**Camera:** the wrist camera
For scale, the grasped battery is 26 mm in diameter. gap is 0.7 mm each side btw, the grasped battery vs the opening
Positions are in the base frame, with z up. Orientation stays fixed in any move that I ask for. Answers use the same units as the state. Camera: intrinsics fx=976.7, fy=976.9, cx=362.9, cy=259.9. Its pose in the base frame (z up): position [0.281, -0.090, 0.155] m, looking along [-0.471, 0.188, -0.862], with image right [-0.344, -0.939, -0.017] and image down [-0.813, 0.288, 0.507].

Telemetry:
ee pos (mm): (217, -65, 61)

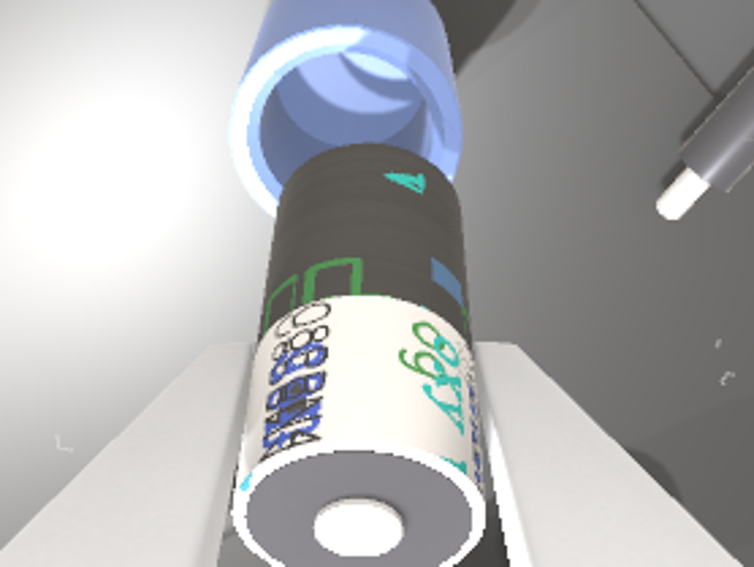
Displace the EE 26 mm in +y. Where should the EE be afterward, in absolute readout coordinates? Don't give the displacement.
(217, -39, 61)
